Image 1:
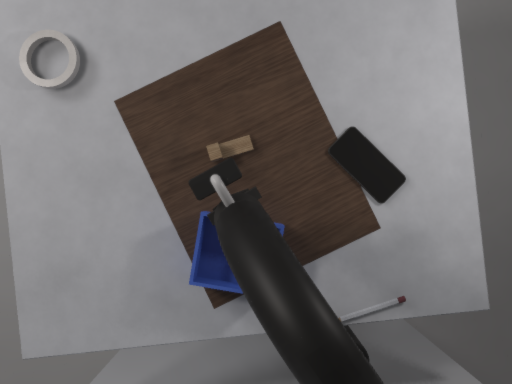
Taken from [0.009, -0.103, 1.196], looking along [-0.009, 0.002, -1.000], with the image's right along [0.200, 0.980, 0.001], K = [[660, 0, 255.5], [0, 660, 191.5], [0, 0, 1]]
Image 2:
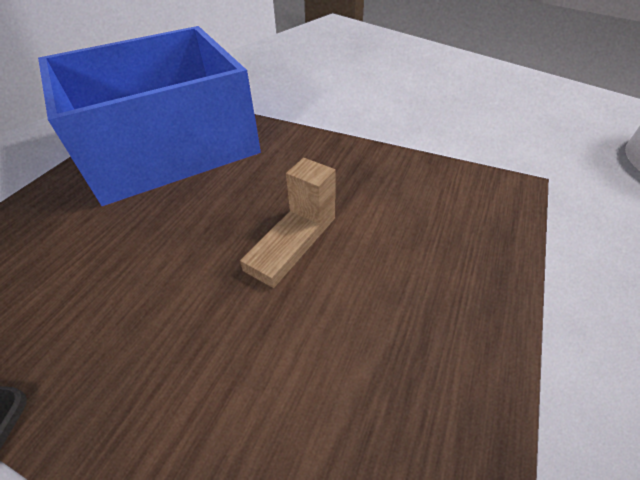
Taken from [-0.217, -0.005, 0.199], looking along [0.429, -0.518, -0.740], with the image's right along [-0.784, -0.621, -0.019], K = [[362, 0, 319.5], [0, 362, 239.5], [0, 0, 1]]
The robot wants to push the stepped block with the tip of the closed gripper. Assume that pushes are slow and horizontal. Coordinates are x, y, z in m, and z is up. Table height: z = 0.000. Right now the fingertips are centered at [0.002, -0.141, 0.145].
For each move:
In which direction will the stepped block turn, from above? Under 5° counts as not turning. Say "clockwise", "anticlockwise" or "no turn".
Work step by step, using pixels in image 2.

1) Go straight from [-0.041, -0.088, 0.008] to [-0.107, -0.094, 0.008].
Center of mass: [300, 216]
Path: [204, 240] to [278, 280]
Looking along the push, its line passes 0.050 m right of the center of mass.
Pushing on the right turns it counterclockwise.
Answer: anticlockwise
